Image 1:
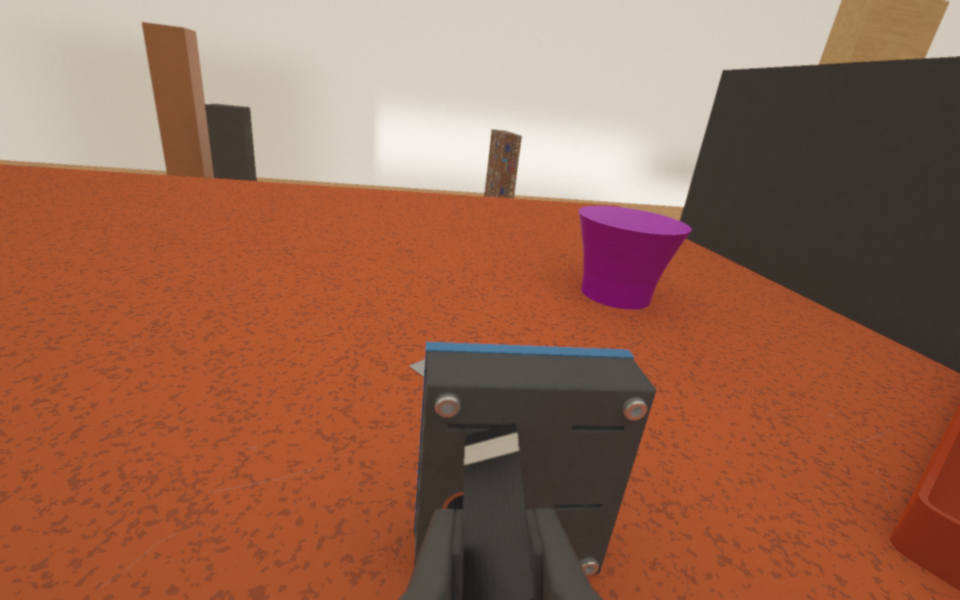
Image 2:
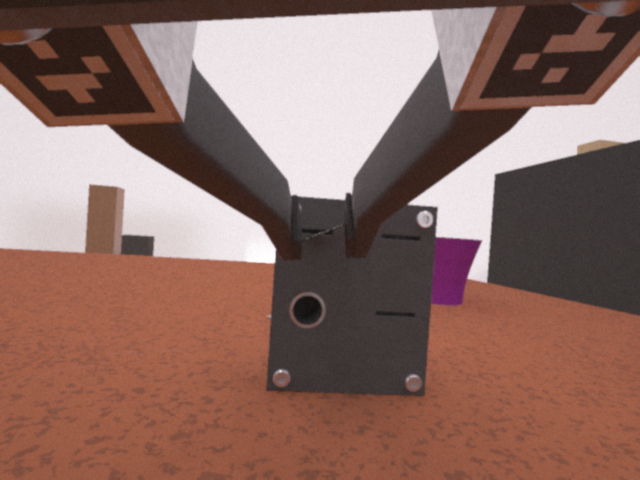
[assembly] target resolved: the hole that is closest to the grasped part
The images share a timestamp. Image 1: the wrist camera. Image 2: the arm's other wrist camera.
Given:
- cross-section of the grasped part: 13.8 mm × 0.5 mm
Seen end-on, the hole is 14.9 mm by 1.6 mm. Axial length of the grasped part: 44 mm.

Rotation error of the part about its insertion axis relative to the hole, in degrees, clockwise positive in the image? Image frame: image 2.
-25
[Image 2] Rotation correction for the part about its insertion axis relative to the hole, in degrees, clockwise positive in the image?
+25
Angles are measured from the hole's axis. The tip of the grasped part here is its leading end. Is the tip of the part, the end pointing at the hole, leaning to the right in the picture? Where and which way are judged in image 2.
Yes
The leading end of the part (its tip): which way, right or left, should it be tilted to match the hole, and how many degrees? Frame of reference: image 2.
Left, 6°
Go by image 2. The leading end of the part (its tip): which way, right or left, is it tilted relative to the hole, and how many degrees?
Right, 6°
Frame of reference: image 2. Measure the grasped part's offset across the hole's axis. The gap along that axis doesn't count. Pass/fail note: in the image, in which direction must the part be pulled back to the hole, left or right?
Left
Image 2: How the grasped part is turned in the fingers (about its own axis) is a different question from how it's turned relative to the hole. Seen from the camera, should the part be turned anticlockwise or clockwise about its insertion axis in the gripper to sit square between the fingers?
Clockwise
